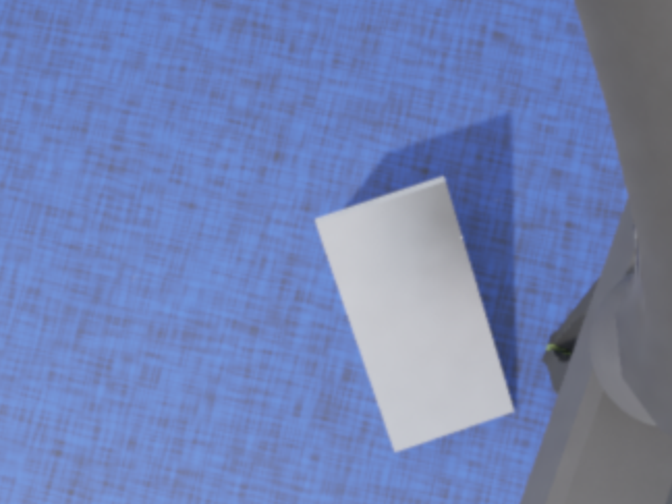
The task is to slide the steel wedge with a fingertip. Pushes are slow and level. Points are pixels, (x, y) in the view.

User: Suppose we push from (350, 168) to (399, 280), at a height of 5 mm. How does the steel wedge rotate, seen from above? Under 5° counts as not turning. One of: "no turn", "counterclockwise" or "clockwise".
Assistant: no turn
